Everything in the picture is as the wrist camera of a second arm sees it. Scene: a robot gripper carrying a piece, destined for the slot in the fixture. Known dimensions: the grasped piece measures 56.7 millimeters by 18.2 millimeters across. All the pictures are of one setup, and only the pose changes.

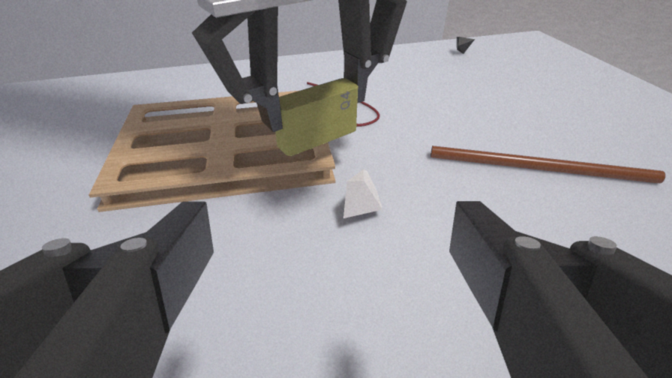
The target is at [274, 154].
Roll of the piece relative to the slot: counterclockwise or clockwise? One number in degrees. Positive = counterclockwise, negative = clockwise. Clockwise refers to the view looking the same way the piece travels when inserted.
24.0
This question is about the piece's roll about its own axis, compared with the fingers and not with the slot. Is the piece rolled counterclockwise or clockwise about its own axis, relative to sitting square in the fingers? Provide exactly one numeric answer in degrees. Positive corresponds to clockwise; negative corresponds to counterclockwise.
0.0
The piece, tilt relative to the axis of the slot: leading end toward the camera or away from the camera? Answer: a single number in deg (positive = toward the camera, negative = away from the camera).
-0.1
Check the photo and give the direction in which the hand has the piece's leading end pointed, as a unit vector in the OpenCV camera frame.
[0.00, 0.76, 0.66]
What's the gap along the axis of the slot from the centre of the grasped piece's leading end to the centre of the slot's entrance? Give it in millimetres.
17 mm

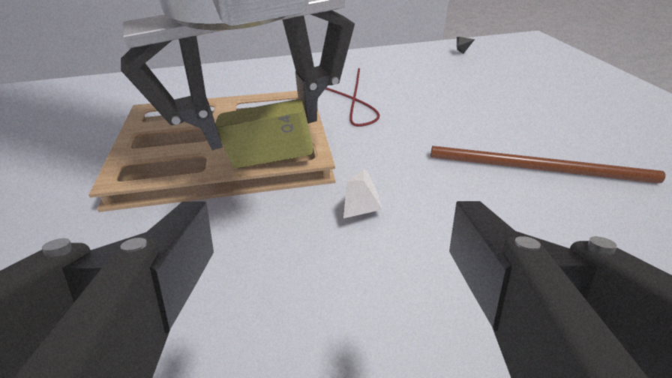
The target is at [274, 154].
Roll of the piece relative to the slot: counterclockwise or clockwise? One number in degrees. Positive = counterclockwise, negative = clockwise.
-5.9
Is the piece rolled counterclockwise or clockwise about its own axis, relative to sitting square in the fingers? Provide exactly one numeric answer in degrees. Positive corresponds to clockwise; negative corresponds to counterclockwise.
19.7
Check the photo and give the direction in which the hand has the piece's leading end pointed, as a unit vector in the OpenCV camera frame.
[0.16, 0.74, 0.66]
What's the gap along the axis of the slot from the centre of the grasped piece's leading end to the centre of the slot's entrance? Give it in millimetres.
7 mm

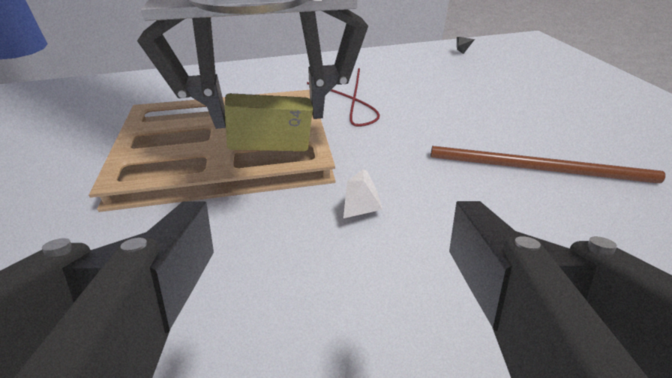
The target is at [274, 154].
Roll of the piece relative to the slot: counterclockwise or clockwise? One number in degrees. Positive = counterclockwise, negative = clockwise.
0.0
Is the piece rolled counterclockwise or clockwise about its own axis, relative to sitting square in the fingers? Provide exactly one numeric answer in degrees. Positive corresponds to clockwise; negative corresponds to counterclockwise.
0.1
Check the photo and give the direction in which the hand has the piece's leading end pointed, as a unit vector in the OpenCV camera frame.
[-0.15, 0.75, 0.64]
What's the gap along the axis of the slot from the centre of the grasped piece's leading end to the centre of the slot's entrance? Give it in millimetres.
8 mm

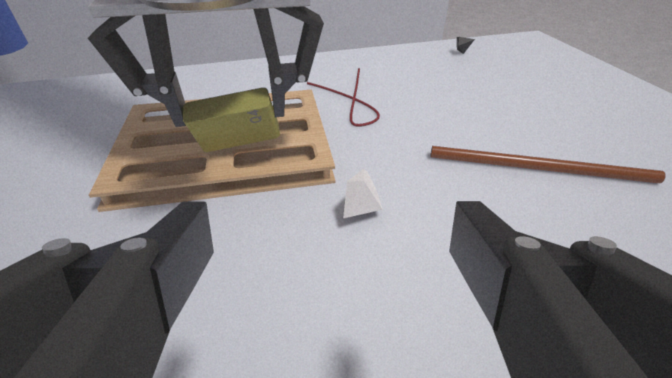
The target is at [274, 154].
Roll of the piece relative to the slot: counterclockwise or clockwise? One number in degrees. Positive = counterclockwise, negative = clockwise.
0.0
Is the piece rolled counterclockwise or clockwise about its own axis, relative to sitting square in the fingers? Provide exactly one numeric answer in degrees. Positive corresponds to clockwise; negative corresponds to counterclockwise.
-1.2
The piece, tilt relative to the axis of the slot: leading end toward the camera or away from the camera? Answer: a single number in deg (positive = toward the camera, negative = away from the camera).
-18.6
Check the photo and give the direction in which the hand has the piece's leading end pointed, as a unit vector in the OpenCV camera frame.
[0.07, 0.48, 0.87]
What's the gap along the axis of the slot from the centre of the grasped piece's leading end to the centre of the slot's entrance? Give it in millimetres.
11 mm
